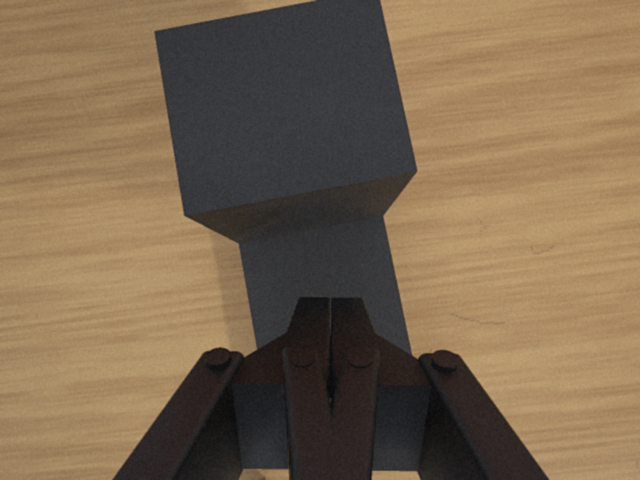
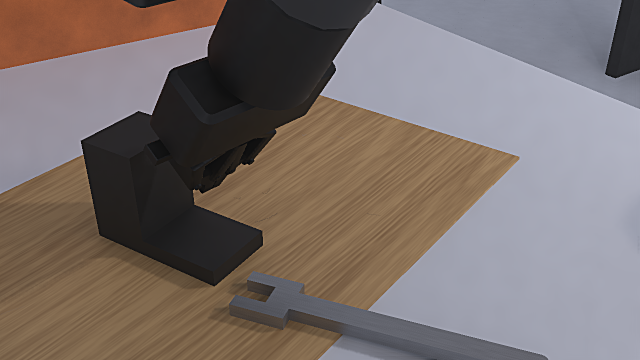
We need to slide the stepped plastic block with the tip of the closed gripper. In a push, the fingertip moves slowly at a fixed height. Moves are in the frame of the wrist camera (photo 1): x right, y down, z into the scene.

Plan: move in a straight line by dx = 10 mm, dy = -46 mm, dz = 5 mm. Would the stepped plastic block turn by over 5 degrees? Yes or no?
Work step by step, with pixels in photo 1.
The push goes from (330, 337) to (371, 147).
In photo 1, it goes mostly up.
The center of mass is at (301, 183). Projected to the push's height, it's at (295, 157).
The push's line passes right of the center of mass.
Pushing up, right of the center of mass, turns it counterclockwise.
Answer: Yes
